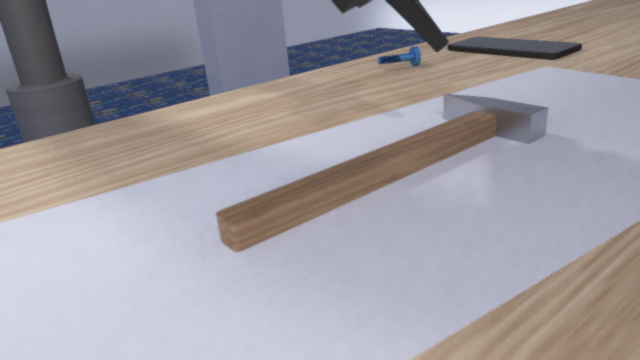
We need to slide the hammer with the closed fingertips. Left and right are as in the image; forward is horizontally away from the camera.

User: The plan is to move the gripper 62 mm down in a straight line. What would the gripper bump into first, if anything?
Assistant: The hammer
